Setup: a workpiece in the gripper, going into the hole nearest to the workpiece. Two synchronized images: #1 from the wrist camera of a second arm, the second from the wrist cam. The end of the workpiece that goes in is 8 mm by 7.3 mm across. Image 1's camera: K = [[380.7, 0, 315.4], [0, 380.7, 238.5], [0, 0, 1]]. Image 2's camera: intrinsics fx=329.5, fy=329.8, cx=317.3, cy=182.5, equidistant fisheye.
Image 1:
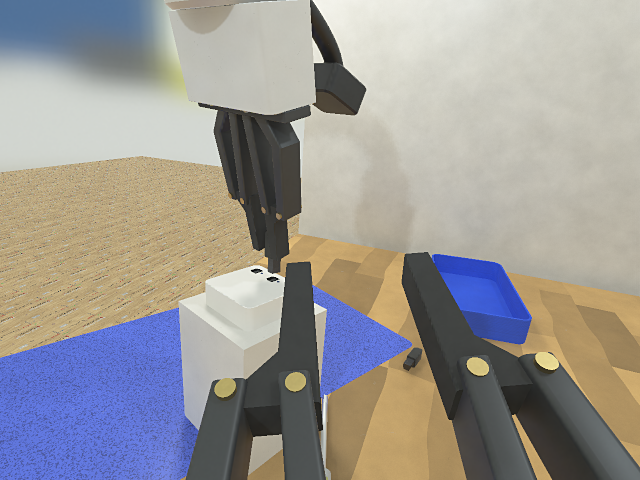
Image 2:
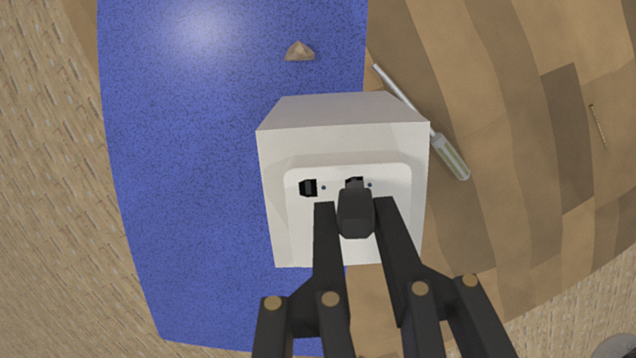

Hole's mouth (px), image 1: [272, 279]
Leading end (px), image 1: [273, 272]
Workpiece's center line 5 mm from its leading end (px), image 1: [273, 265]
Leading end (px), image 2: [355, 189]
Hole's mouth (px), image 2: [354, 185]
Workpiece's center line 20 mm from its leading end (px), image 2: [355, 208]
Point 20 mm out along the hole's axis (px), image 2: [358, 207]
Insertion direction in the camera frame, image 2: [0.01, -0.40, 0.92]
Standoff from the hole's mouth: 6 mm
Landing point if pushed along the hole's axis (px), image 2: [353, 184]
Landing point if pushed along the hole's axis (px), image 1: [273, 278]
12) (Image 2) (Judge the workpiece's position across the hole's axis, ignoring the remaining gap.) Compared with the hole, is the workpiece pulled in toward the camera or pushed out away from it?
Pulled in
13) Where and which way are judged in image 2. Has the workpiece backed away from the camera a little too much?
No
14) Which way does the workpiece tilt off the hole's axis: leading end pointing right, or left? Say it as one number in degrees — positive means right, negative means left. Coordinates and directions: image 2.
4.0
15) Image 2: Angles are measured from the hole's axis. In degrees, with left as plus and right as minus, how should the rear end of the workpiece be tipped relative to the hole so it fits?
-4.0°
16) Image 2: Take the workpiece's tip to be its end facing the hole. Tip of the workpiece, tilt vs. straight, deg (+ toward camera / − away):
-5.5°
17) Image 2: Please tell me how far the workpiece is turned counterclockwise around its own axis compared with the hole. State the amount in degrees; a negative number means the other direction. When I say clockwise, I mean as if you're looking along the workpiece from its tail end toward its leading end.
0.0
